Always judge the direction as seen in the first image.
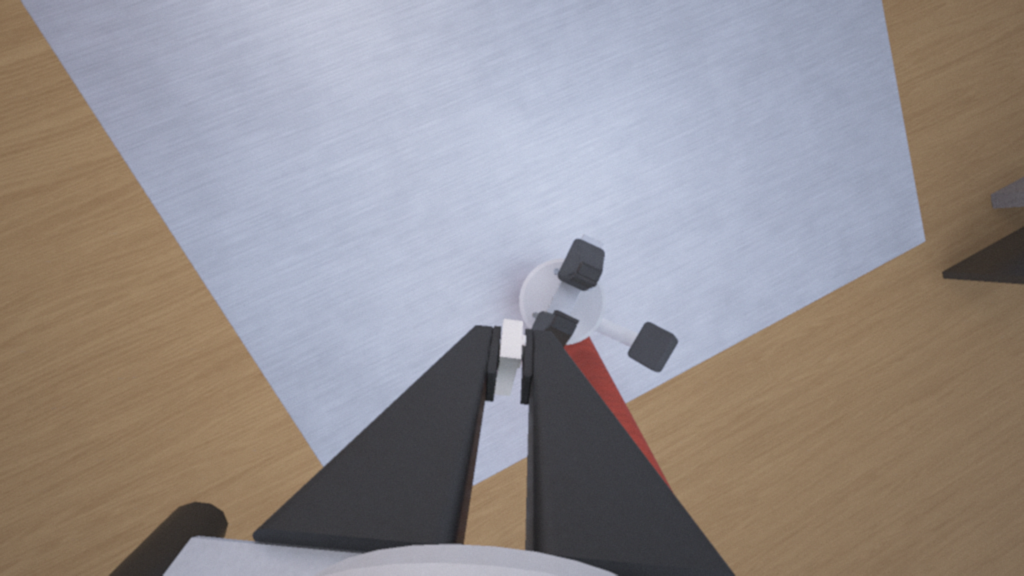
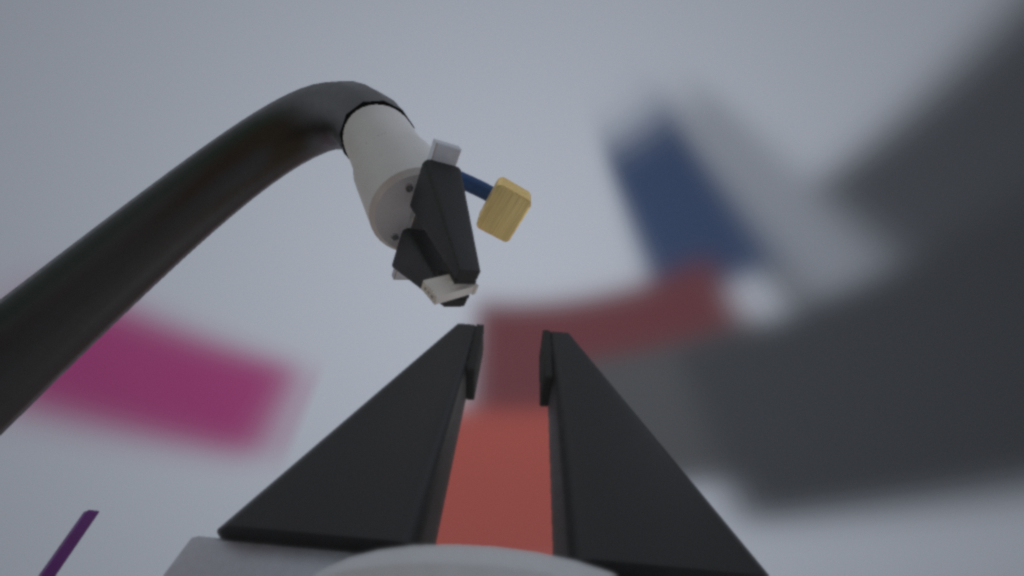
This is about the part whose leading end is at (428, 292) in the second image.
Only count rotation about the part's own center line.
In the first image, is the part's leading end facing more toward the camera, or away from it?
Away
